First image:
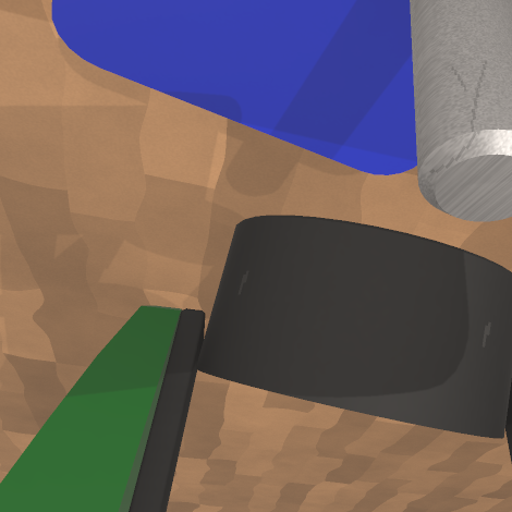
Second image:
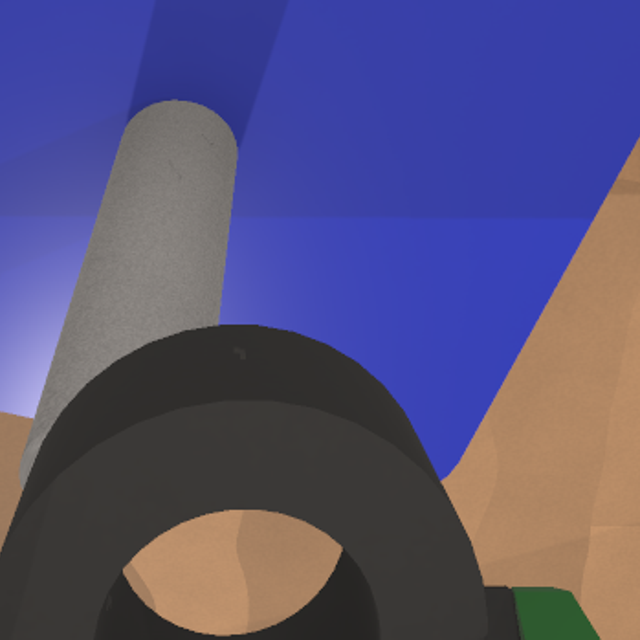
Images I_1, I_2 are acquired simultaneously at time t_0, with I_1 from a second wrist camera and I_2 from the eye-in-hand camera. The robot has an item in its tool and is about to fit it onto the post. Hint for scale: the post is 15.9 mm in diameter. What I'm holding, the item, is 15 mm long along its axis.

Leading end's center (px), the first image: (376, 260)
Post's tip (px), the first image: (488, 190)
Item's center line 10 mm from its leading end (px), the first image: (357, 351)
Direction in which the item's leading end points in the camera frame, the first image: [0.21, -0.93, 0.30]
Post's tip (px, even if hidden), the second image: (106, 499)
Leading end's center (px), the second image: (231, 524)
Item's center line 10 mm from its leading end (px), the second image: (236, 600)
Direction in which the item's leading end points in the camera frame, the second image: [-0.10, -0.08, 0.99]
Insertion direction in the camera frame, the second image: [0.00, -0.47, 0.88]
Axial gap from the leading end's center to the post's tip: 7.4 mm
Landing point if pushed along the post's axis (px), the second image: (237, 448)
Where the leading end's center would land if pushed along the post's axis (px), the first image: (377, 207)
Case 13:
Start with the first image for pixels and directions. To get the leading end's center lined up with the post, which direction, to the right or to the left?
Right
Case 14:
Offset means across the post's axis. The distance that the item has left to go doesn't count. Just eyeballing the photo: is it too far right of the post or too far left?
It's too far left.
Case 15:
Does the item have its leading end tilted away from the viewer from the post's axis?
No
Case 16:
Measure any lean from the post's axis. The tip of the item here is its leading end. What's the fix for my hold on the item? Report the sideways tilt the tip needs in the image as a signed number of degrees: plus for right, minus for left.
-13°
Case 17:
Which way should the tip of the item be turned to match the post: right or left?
Left
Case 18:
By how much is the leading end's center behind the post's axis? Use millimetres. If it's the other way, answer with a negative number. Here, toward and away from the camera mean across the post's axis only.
2.0
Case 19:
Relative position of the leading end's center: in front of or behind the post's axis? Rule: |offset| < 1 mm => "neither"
Behind
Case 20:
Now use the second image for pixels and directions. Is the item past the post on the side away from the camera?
No
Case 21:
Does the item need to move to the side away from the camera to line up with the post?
Yes
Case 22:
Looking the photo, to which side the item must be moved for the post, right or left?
Left
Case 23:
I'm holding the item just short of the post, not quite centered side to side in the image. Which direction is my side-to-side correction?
Leftward.
